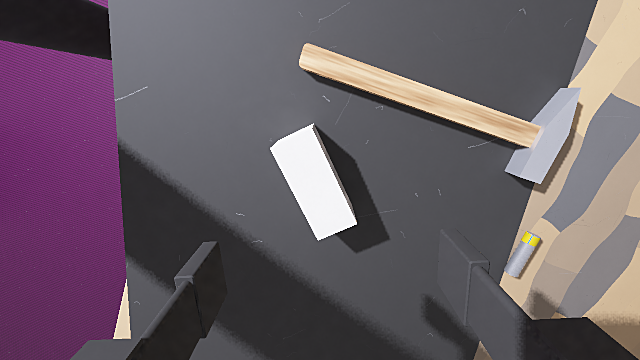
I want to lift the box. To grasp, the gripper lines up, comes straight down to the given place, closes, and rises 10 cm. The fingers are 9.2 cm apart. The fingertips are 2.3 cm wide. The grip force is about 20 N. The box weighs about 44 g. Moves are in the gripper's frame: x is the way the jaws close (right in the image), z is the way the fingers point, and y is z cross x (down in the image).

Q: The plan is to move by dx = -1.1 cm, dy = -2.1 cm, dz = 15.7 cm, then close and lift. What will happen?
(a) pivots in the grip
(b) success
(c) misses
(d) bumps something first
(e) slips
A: b

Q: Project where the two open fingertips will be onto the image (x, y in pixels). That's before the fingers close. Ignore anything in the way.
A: (263, 153) and (361, 147)
